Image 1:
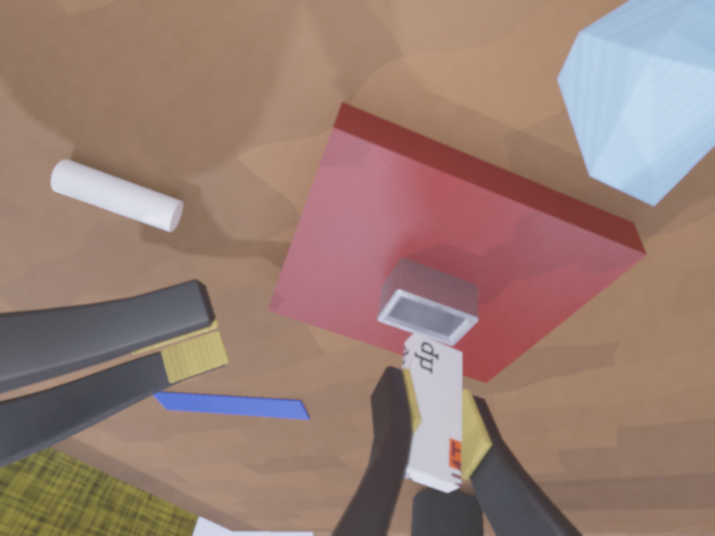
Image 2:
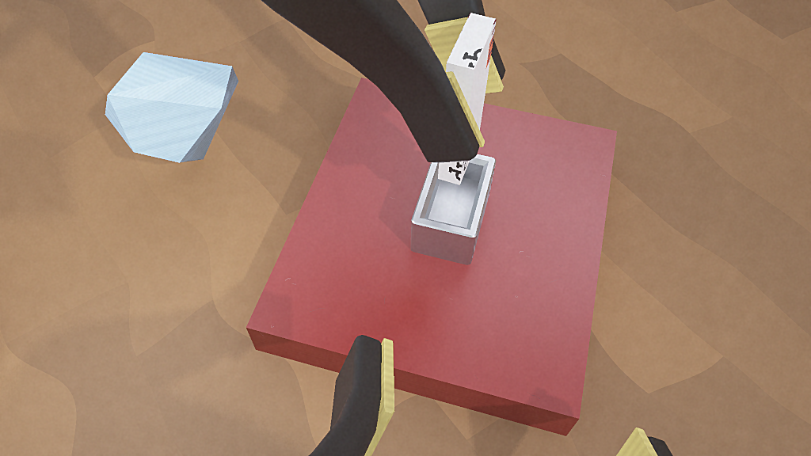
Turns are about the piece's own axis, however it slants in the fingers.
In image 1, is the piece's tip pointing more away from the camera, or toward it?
away
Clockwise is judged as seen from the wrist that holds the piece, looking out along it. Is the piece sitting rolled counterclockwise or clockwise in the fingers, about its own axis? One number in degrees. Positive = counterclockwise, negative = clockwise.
-2
